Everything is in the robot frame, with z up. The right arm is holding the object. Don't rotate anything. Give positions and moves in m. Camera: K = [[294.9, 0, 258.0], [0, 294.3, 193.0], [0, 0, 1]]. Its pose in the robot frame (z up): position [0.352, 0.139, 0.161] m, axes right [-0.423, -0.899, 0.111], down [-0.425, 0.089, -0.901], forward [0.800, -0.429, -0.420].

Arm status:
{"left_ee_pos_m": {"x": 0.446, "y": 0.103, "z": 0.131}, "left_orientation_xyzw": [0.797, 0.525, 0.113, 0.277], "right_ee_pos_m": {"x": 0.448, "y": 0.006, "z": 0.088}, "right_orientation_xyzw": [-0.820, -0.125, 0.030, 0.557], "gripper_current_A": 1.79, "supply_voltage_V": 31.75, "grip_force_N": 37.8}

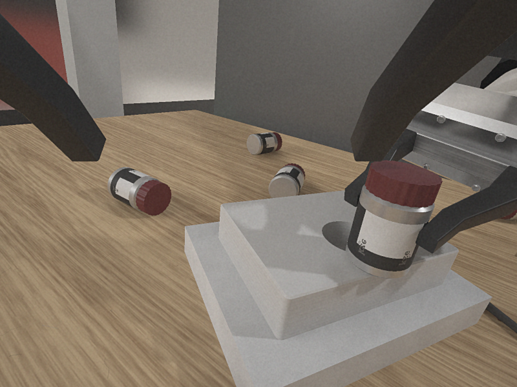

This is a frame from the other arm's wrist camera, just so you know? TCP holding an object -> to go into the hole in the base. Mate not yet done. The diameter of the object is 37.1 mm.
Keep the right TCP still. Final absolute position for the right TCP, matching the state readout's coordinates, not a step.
{"x": 0.448, "y": 0.006, "z": 0.088}

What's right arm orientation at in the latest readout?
[-0.820, -0.125, 0.030, 0.557]
